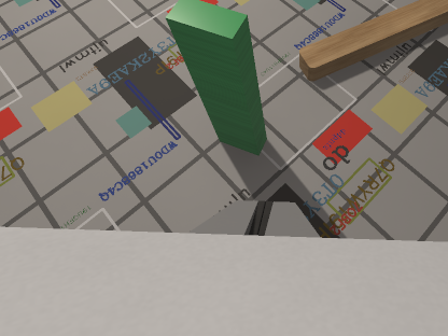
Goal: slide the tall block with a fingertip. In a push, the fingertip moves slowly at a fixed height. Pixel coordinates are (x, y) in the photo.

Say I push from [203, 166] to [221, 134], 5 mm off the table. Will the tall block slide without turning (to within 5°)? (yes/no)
no
